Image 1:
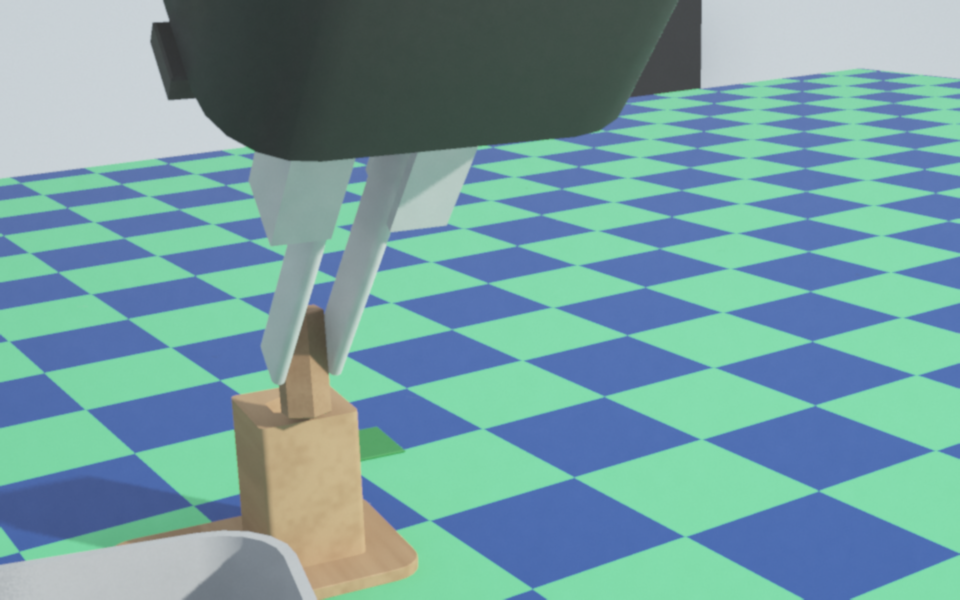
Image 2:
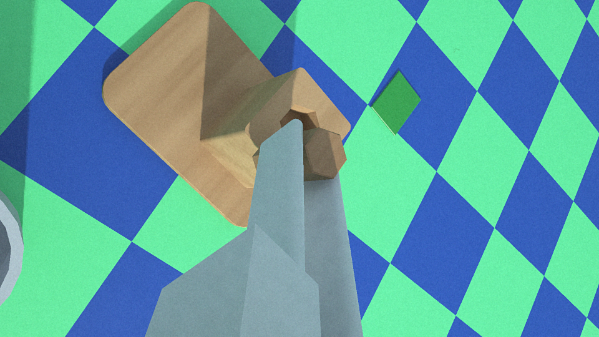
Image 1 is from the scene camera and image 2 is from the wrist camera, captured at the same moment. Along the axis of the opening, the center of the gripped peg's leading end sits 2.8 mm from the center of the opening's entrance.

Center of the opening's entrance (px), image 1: [293, 403]
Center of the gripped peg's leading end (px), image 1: [306, 412]
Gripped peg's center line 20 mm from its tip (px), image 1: [300, 336]
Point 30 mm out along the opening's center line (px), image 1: [285, 295]
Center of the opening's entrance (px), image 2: [301, 128]
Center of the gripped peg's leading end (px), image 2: [271, 162]
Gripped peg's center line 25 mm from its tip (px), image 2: [322, 153]
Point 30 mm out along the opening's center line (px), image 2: [360, 117]
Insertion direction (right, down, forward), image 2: [-0.50, 0.02, 0.87]
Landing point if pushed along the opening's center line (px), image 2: [266, 162]
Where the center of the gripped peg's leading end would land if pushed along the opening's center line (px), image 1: [307, 423]

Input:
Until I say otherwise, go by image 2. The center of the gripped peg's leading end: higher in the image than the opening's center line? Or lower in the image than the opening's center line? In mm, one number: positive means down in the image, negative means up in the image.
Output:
8.8

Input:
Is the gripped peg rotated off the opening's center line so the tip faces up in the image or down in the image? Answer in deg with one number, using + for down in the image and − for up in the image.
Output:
2

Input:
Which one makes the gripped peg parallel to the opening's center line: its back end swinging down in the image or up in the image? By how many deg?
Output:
Down, 2°

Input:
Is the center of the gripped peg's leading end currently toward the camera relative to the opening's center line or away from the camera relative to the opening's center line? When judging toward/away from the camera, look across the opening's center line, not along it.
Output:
Toward

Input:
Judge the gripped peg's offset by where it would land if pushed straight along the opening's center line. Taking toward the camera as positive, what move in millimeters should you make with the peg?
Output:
-13.2 mm

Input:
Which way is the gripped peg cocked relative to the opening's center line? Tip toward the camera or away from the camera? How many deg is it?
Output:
Toward, 4°

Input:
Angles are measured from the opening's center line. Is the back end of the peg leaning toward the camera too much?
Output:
No
